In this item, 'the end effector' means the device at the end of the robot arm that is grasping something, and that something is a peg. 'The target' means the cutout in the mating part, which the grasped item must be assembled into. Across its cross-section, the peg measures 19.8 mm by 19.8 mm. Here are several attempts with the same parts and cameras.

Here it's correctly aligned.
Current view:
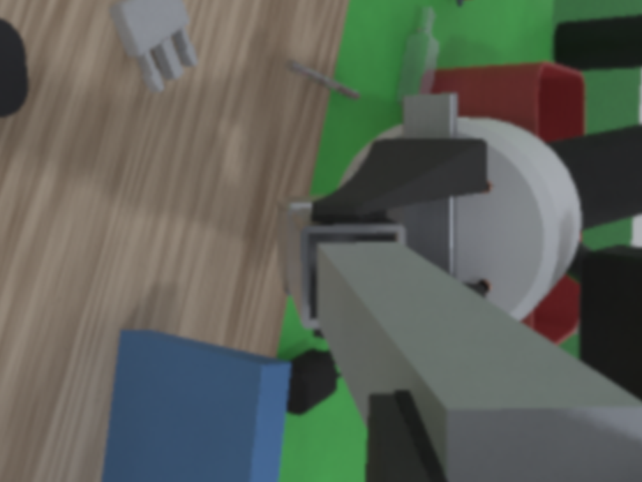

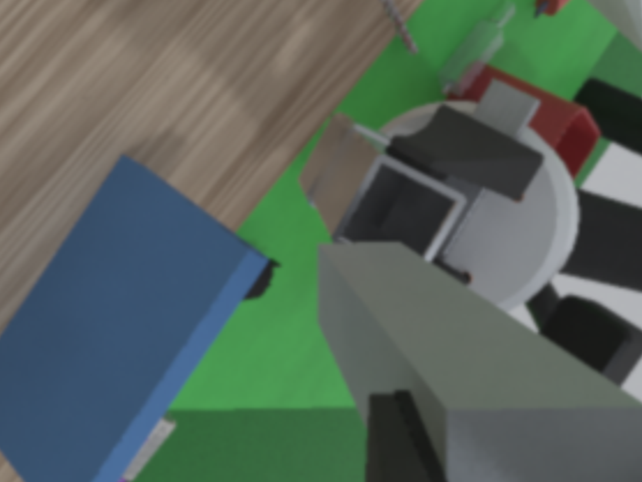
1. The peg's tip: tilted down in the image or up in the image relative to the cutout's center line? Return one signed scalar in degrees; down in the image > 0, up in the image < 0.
9
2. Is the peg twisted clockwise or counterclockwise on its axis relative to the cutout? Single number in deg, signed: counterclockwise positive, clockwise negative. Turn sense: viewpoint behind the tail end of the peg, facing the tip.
28
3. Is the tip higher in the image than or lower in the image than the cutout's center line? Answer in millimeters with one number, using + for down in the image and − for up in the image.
11.9
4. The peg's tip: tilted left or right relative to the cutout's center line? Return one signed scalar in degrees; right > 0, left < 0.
1
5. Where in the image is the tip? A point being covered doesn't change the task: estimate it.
(358, 283)
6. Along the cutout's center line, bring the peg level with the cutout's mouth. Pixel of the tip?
(348, 263)

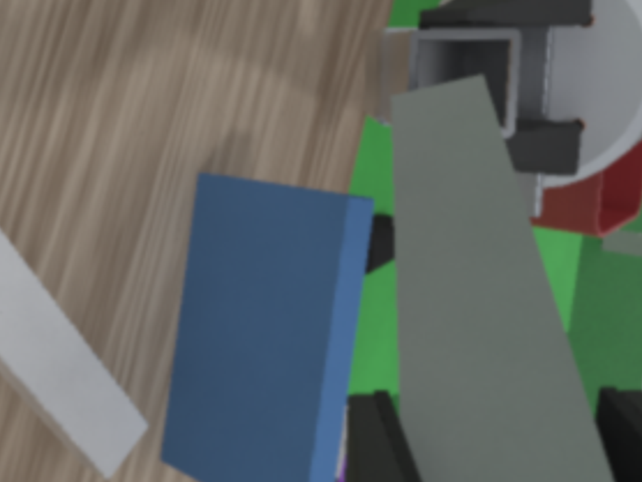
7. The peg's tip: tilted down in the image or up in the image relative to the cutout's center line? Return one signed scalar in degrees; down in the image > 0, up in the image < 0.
-19
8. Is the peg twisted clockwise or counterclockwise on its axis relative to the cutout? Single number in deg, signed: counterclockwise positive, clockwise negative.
17
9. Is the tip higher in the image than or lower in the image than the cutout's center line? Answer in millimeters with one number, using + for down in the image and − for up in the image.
8.2
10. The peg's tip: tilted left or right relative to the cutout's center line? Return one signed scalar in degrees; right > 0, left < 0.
8
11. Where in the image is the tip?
(444, 125)
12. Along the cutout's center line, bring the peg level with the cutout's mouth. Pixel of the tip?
(428, 117)

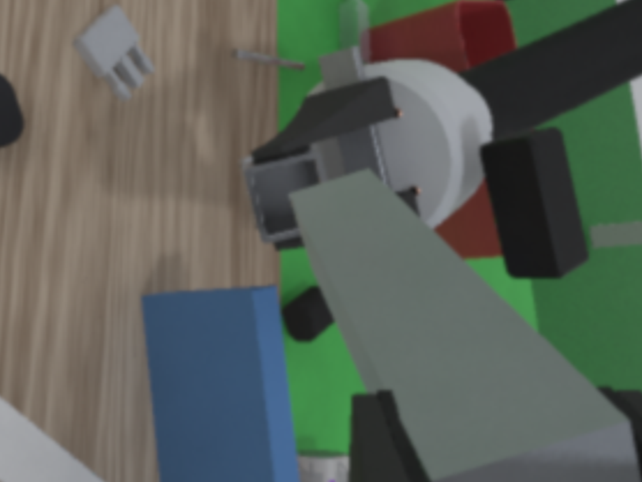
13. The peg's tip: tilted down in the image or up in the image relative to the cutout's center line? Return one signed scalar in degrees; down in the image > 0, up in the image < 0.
-10
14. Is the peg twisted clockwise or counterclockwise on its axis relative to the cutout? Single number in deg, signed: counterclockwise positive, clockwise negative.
4
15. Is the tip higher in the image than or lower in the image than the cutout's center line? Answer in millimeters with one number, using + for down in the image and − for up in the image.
-1.7
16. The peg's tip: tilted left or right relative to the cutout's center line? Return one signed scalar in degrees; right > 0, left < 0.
-3
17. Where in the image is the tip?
(339, 219)
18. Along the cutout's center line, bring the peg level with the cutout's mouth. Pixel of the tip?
(307, 193)
